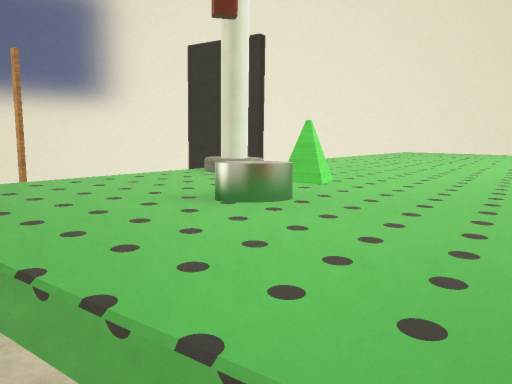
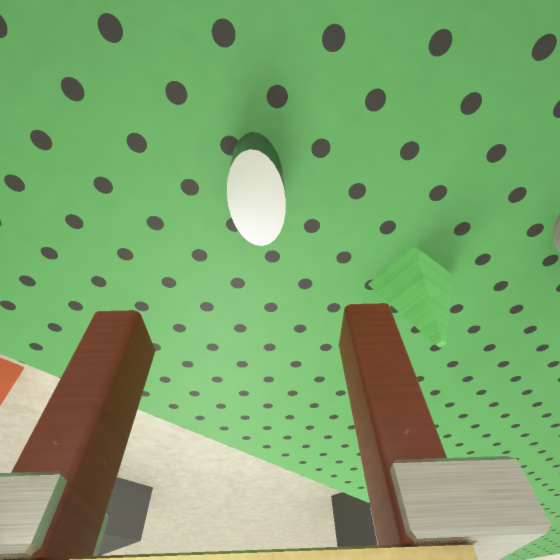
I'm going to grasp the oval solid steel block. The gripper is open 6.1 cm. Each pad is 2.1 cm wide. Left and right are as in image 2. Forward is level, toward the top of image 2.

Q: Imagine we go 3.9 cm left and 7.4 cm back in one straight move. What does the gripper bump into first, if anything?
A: Nothing
